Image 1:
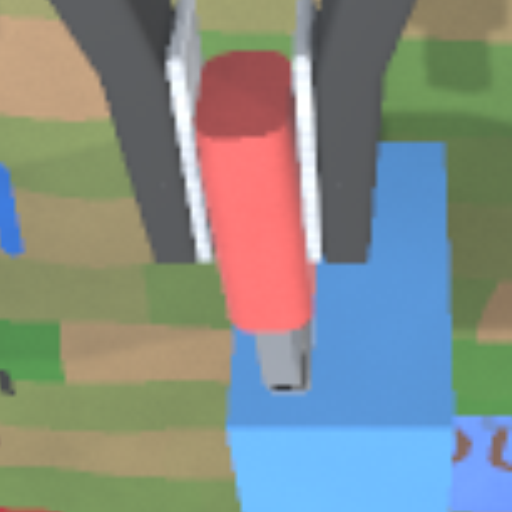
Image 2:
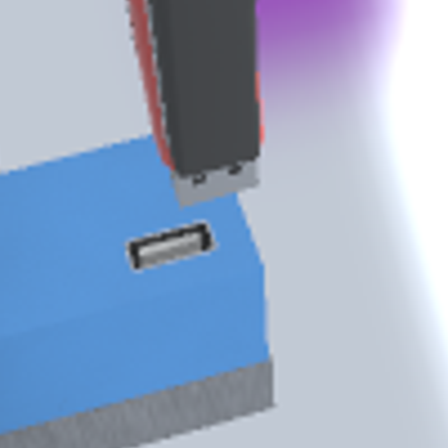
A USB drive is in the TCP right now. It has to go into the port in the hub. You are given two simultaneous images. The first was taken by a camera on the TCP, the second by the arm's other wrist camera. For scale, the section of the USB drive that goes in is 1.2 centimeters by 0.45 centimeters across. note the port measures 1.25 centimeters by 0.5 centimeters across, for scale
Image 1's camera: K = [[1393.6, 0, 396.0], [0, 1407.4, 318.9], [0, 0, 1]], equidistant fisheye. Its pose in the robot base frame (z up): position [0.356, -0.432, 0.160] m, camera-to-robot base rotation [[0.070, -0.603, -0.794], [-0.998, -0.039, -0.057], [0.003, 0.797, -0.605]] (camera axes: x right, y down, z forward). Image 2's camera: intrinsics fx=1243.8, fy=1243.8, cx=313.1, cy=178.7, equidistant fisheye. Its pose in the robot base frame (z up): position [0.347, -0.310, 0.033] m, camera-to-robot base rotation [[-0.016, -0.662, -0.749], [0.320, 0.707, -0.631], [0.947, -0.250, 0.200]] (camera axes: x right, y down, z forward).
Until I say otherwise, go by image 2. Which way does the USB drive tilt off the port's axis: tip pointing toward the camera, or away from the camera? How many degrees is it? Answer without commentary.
away, 3°
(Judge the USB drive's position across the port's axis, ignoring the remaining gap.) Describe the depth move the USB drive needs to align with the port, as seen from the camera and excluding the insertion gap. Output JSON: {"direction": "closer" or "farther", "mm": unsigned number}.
{"direction": "closer", "mm": 1.5}
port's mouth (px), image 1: (290, 351)
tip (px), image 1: (283, 349)
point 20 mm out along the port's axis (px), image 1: (281, 258)
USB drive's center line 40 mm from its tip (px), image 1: (246, 114)
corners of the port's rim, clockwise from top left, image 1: (274, 315), (310, 315), (307, 389), (270, 389)
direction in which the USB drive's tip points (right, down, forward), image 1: [0.04, 0.63, 0.77]
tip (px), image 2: (215, 185)
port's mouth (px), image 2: (170, 245)
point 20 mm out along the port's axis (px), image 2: (157, 163)
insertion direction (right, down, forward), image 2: [-0.01, 0.61, 0.79]
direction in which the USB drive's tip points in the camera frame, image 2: [0.02, 0.57, 0.82]
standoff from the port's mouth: 11.5 mm
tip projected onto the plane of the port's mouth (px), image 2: (220, 231)
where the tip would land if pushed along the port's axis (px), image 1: (289, 400)
